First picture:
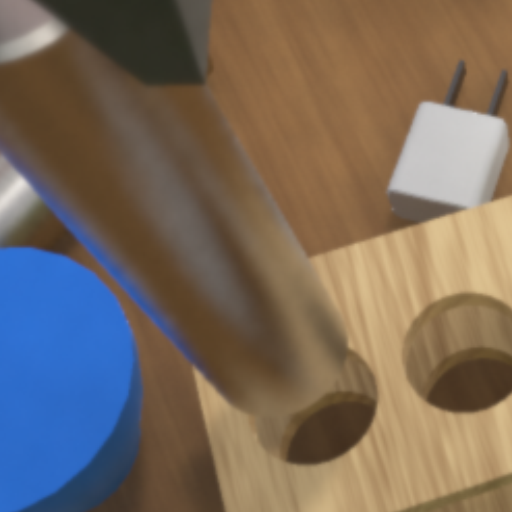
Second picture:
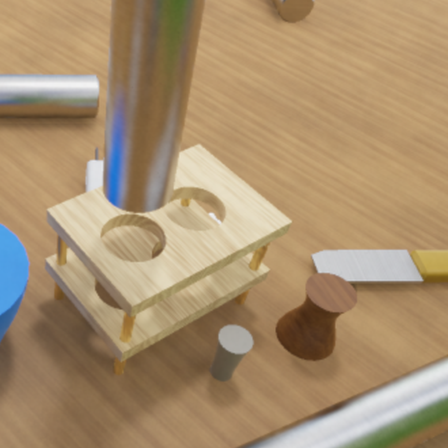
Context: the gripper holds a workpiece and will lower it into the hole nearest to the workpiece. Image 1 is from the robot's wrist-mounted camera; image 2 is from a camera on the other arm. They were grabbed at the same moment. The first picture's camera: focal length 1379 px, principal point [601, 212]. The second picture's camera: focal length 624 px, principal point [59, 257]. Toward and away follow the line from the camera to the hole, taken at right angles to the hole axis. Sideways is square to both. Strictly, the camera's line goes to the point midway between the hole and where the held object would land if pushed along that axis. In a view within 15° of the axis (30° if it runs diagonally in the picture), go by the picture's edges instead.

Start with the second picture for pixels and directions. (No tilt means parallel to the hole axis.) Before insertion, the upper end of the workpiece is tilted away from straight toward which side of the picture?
Left

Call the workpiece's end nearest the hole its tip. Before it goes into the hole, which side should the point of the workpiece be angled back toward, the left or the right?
It should be angled back toward the left.

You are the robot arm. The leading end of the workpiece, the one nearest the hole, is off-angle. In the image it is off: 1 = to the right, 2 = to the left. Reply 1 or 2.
1

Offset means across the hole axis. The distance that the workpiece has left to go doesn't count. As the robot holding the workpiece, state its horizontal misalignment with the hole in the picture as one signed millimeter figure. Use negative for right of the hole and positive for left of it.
+1.9 mm

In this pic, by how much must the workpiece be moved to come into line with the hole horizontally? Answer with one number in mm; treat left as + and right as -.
-1.9 mm
